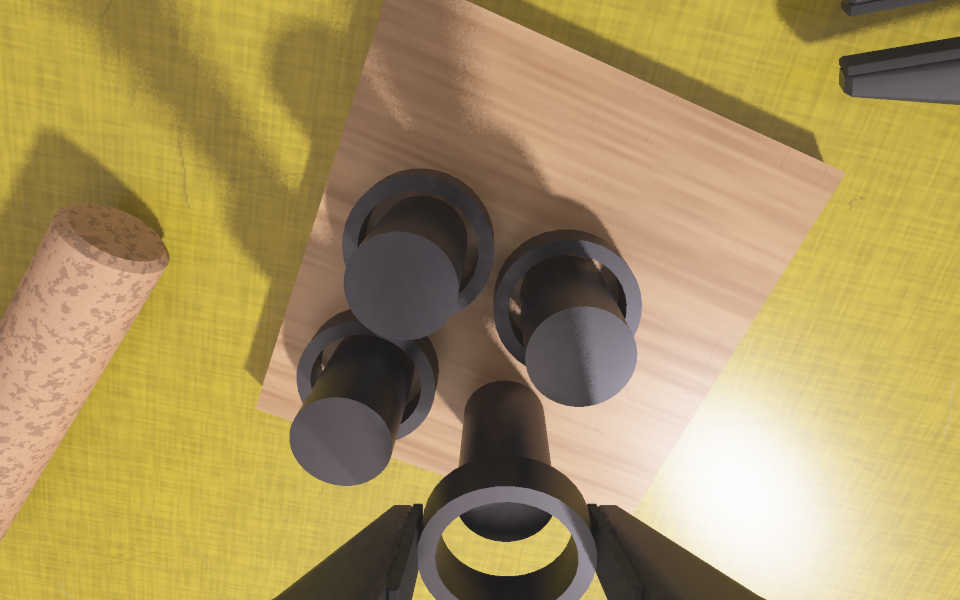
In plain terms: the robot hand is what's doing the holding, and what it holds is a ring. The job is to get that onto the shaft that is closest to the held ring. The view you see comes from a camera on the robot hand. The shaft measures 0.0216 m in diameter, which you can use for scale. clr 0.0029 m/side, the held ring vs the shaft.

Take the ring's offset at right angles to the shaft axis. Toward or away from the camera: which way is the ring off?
Away from the camera
